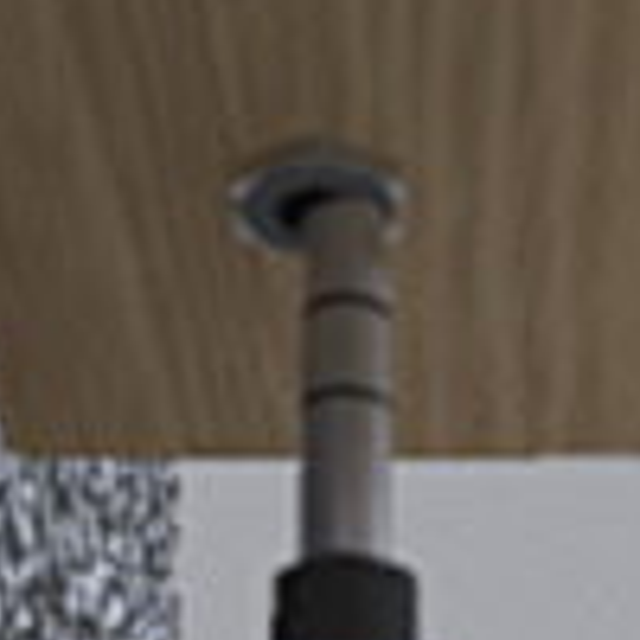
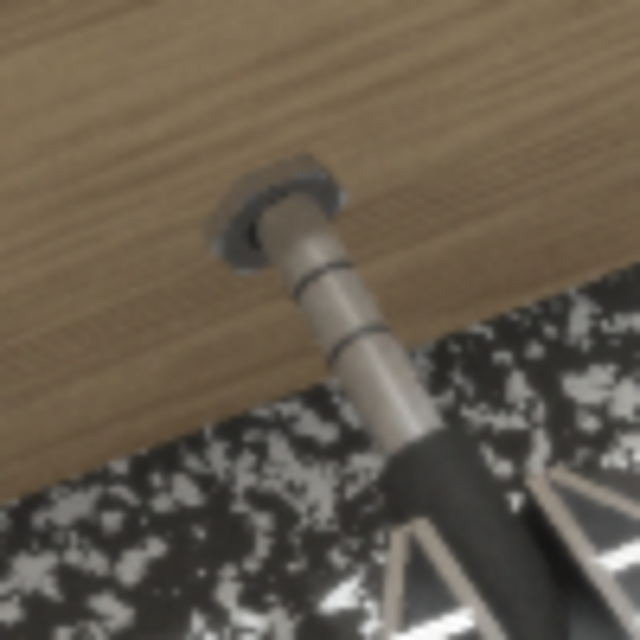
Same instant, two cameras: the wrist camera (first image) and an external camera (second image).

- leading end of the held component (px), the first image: (346, 213)
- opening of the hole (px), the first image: (317, 211)
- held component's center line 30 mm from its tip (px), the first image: (344, 582)
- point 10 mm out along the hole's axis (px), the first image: (315, 325)
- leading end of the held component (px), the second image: (281, 210)
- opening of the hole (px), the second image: (279, 223)
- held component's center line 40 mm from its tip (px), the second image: (474, 549)
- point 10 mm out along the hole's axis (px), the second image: (326, 306)
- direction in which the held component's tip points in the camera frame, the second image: [-0.42, -0.84, 0.34]
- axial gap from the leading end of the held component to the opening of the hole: 0.0002 m
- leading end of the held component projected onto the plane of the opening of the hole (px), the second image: (280, 208)
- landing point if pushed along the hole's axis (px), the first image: (346, 211)

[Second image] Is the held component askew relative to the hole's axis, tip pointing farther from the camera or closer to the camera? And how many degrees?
0 degrees

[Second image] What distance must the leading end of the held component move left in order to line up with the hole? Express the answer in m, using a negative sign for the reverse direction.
+0.0007

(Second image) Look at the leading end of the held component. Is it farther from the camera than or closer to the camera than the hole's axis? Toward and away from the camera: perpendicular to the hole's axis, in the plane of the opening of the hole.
closer

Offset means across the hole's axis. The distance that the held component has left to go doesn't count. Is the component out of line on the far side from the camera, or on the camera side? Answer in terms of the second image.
On the camera side, 2.1 mm.
